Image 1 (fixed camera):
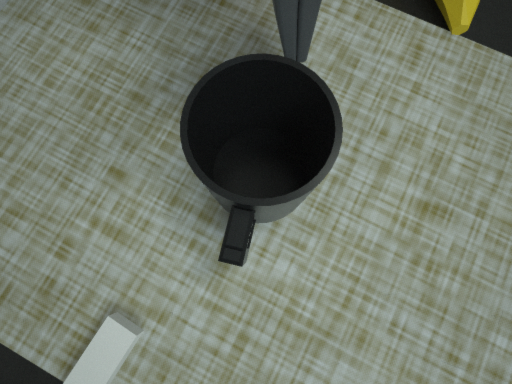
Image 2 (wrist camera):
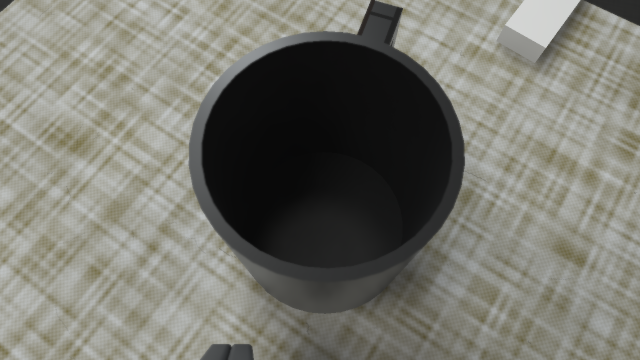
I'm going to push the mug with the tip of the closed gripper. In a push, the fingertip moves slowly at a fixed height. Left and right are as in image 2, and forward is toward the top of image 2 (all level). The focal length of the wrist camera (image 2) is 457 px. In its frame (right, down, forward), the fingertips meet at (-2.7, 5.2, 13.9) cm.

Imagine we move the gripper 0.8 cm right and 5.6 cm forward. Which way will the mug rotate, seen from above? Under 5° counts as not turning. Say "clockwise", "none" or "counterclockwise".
clockwise
